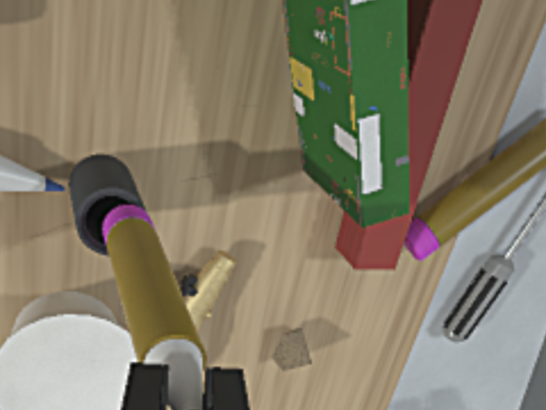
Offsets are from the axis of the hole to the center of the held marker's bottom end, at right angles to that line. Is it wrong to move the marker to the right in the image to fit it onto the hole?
Yes

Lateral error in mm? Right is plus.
5.0 mm

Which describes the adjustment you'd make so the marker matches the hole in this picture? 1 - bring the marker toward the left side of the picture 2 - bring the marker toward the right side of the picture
1

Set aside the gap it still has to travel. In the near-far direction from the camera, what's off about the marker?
It's too far from the camera.
